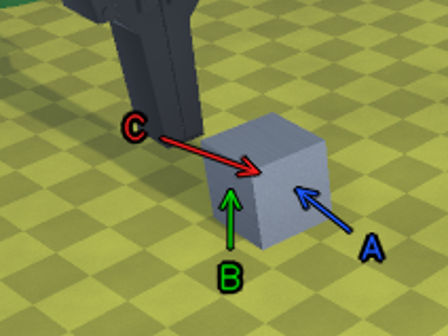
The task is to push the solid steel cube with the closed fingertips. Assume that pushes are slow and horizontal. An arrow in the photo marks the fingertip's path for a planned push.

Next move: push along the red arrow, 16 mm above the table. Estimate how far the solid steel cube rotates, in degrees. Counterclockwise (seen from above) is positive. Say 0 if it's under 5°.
0

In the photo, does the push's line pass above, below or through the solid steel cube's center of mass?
Through it

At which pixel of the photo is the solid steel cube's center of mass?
[267, 179]

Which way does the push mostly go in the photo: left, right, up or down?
right
